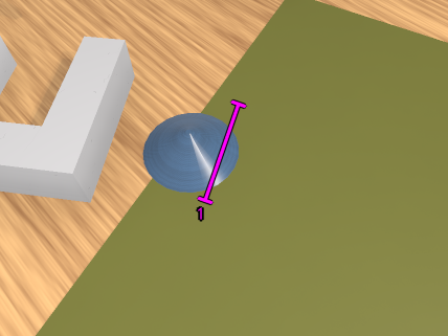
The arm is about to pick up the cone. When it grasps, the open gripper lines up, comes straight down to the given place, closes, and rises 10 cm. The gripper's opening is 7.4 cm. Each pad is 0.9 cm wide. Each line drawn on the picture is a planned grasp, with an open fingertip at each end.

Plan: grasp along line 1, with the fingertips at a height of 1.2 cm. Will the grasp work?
No
